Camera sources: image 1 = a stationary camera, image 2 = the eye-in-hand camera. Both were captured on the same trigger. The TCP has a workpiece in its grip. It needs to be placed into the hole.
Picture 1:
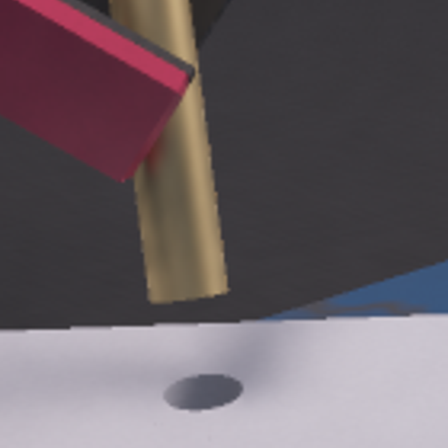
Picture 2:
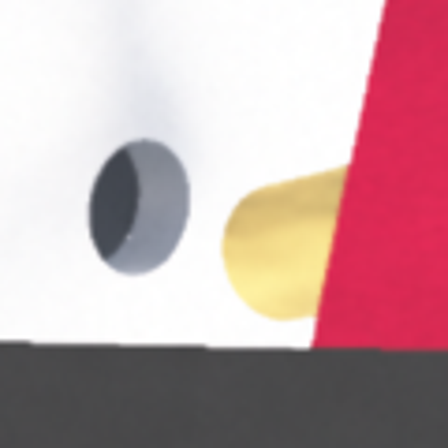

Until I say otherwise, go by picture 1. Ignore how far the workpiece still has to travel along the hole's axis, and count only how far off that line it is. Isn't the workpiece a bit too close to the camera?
Yes
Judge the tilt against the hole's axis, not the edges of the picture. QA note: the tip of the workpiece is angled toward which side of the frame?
Right
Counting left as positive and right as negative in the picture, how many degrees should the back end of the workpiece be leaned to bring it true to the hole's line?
-2°
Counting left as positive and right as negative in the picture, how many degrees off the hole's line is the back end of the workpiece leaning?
2°
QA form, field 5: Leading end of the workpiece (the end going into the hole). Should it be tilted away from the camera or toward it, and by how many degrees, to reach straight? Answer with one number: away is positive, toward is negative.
20°
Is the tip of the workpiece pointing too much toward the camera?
Yes
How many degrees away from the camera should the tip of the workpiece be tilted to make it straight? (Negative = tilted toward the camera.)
20°
